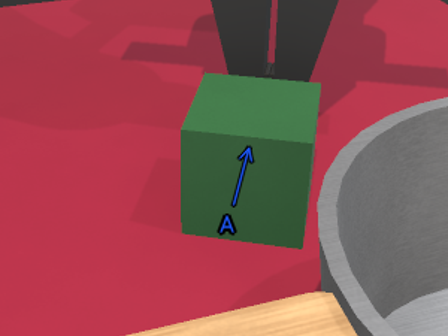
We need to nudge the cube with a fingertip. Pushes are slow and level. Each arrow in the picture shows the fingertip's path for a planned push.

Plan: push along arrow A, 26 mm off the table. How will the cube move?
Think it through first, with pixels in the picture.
The push goes from [233, 204] to [248, 148].
In the picture, it goes mostly up.
The center of mass is at [251, 157]. Projected to the push's height, it's at [253, 134].
The push's line passes through the center of mass.
Pushing up, through the center of mass, slides it with almost no turn.
Answer: It slides along with almost no turn.
